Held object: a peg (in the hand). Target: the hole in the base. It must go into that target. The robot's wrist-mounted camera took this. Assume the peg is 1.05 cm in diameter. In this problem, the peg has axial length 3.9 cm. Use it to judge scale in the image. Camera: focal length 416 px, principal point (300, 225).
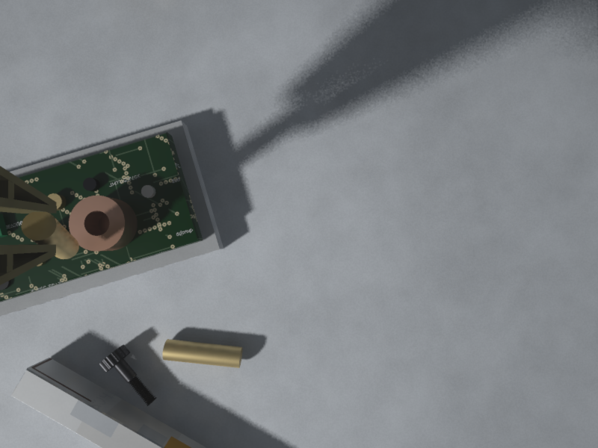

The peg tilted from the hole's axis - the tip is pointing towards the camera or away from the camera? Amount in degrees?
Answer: Away, 16.9°
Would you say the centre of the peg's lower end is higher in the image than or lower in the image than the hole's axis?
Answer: Lower
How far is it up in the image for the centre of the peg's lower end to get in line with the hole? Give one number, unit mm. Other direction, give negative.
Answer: 10.8
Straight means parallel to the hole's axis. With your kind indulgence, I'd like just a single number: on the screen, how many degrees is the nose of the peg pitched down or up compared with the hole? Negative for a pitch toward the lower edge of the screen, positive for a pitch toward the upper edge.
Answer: -12.4°
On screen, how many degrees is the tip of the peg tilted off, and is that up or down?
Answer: 12.4°, down
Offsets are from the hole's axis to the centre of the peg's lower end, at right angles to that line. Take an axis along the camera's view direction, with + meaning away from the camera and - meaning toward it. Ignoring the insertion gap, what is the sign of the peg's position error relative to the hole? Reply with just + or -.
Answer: +
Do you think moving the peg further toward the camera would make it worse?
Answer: No
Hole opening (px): (96, 223)
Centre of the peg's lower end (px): (65, 247)
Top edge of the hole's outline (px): (97, 210)
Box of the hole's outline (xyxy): [84, 210, 109, 235]
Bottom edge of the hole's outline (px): (96, 235)
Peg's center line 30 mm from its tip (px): (46, 231)
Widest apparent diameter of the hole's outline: 25 px
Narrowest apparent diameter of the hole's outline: 25 px
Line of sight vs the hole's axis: 25.9°
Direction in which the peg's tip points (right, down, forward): [-0.29, 0.24, 0.93]
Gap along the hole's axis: 9.0 mm
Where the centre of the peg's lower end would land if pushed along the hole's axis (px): (76, 246)
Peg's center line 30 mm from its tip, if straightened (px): (18, 248)
